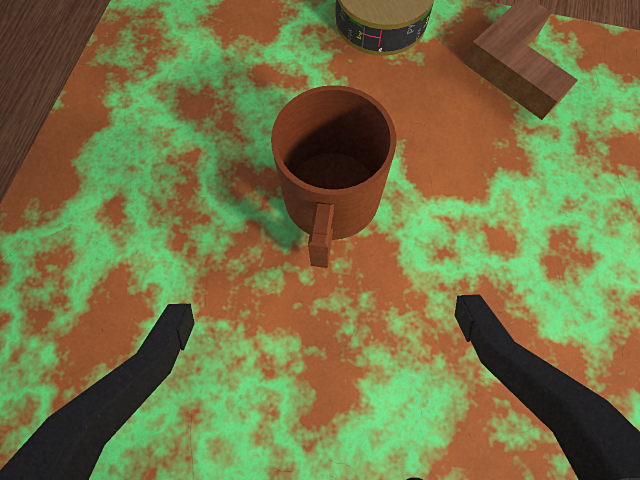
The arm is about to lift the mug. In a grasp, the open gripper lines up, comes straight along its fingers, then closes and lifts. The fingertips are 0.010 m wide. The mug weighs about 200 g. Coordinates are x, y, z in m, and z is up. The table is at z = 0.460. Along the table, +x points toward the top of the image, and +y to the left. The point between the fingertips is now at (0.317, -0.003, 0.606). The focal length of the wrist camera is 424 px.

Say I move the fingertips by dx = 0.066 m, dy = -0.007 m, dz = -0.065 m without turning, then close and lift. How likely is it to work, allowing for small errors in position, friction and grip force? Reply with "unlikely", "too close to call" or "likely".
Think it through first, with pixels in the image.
Open fingertips: (248, 216) and (423, 210)
Their height above the table: 0.081 m
Way in: clear.
Between the pads: nothing. They close 0.009 m to the side of it.
Answer: unlikely
